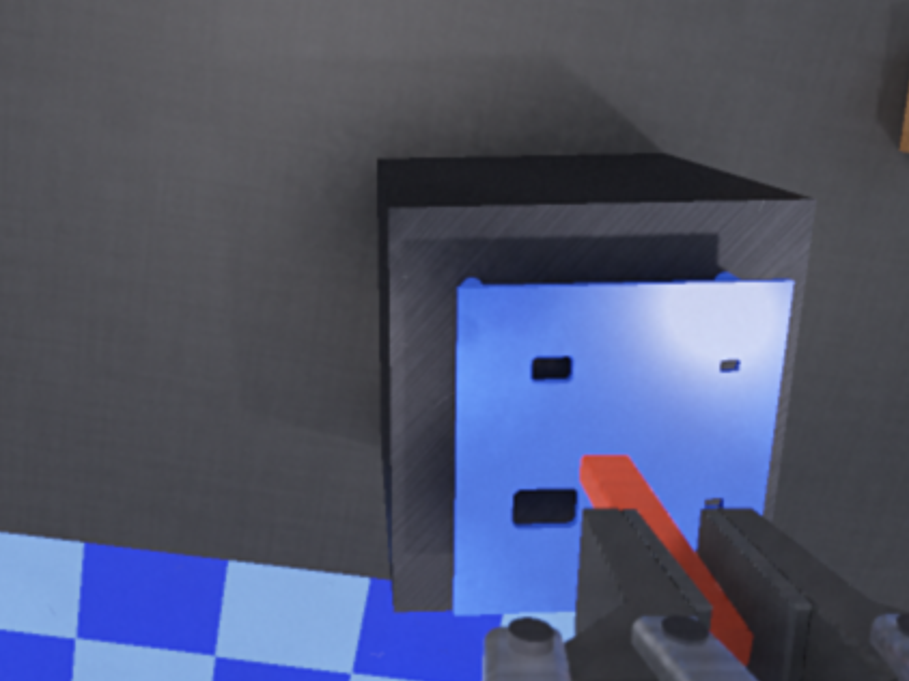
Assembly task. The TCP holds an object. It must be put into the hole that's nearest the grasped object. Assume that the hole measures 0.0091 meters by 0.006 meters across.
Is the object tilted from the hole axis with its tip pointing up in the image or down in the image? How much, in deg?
0°
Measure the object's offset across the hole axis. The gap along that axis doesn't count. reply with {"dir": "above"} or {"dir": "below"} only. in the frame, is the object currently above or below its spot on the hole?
{"dir": "below"}
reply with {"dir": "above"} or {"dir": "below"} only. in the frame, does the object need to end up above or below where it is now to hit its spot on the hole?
{"dir": "above"}
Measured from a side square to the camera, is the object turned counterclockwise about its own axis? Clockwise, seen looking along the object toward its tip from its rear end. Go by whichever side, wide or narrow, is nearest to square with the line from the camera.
No
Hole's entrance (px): (552, 369)
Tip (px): (604, 469)
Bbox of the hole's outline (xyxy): [531, 356, 573, 383]
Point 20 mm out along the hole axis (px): (574, 405)
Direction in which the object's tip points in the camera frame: [-0.02, -0.30, 0.95]
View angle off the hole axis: 24°
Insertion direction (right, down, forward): [-0.02, -0.30, 0.95]
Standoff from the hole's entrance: 41.0 mm
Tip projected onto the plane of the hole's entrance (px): (552, 383)
